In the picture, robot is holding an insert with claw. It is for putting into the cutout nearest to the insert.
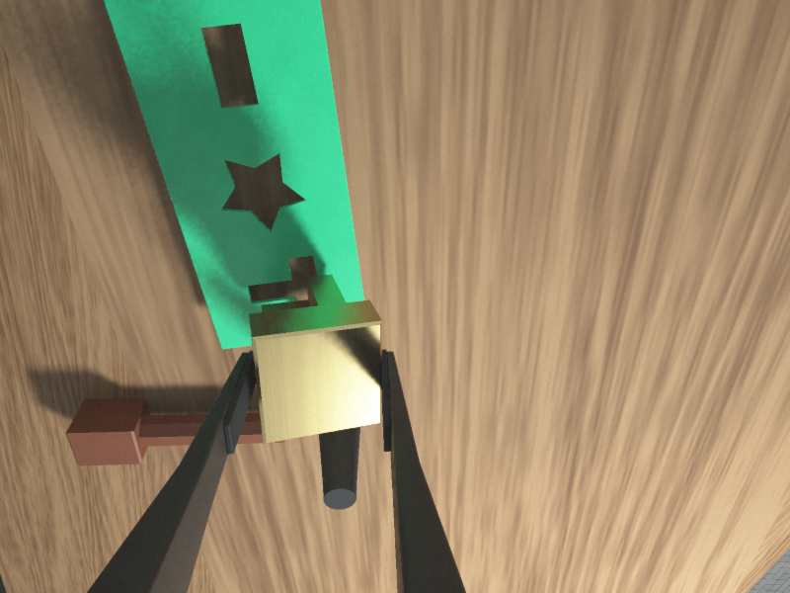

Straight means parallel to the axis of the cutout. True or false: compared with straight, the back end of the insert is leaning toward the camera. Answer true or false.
true
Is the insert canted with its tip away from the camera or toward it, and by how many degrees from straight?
Tip away from the camera, 9°
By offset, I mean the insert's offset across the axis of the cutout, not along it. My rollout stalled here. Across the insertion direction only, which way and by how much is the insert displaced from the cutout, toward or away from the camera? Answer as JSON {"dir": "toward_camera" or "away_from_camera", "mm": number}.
{"dir": "away_from_camera", "mm": 4}
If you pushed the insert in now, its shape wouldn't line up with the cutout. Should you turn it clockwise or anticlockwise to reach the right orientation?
Turn it anticlockwise.
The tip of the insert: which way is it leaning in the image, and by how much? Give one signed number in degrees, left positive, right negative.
10°
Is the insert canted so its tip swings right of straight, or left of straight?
Left
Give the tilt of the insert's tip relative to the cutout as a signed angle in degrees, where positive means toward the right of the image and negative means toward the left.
-10°
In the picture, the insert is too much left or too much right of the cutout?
Too much right
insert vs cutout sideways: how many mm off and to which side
7 mm, right
